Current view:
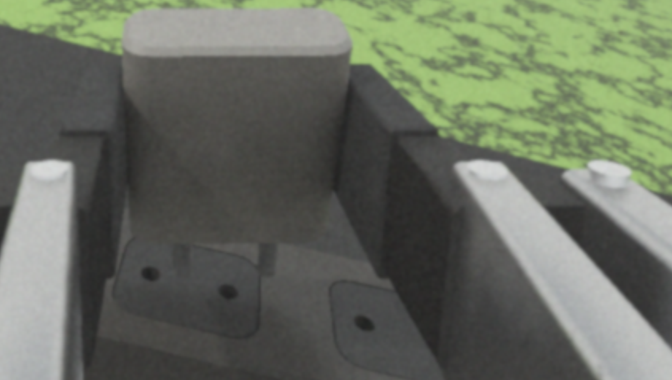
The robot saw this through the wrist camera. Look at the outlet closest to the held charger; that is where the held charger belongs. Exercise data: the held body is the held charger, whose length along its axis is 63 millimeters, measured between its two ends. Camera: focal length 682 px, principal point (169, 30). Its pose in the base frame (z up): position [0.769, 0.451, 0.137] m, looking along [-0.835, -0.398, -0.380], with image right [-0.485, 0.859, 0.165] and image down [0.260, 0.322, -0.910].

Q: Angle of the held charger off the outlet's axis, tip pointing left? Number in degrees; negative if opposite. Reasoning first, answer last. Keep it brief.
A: Tip at (223, 272)
50 mm back along its center line: (232, 84)
If it were straight, that would be at (273, 75)
The difference has a component of 37.3 px left
At about 5.19 px/mm, that's 37.3 / 5.19 = 7.2 mm
Its tail end leans asin(7.2 / 50) = 8° that way, so its tip points right
Answer: -8
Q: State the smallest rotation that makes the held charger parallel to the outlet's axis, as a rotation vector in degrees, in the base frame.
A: [-6, -9, 0]
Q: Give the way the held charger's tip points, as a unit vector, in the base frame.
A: [-0.16, 0.10, -0.98]
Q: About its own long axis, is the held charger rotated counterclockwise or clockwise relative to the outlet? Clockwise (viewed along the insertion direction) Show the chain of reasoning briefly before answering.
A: Across its tip, its midline runs from (172, 272) to (275, 271)
Matched to the outlet, that would run from (173, 266) to (275, 277)
So it's rolled about 9° counterclockwise
Answer: counterclockwise
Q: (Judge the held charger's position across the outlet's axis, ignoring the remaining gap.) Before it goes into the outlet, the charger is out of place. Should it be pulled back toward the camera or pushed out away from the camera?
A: Pushed out
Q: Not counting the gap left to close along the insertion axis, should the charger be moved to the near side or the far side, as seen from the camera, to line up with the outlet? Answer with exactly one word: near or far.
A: far
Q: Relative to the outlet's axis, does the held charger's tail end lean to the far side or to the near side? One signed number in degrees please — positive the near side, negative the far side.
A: 7
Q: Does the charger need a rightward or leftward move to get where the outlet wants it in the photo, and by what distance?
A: Leftward, 7.2 mm
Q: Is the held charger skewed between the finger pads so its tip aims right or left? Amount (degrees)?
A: 0°
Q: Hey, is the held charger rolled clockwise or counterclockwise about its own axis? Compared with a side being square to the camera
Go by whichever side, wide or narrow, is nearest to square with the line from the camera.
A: counterclockwise
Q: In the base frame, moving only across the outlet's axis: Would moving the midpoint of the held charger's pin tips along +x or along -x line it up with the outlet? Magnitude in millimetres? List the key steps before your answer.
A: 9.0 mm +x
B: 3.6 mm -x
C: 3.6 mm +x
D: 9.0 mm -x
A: Move right ≈ -7.2 mm, along [-0.29, 0.96, 0.00]
Move to the far side ≈ 5.9 mm, along [-0.96, -0.29, 0.00]
x: -7.2 × -0.29 + 5.9 × -0.96 = -3.6 mm
Answer: B
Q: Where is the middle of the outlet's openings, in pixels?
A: (189, 282)
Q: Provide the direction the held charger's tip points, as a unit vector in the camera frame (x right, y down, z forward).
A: [0.00, 0.88, 0.47]
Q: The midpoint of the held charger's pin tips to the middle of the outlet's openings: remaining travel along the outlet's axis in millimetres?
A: 11.0 mm
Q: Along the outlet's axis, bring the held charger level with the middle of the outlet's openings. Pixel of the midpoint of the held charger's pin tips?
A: (214, 308)
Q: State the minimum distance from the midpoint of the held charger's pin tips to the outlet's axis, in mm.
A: 9.3
